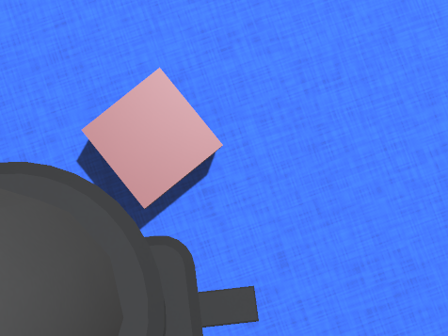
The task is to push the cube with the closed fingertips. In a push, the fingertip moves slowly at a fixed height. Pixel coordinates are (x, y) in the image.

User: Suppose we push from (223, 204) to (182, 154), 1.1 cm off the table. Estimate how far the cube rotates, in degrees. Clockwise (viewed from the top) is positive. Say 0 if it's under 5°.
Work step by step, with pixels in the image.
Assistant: In the image, it goes mostly up.
The center of mass is at (152, 141).
The push's line passes right of the center of mass.
Pushing up, right of the center of mass, turns it counterclockwise.
Answer: -11
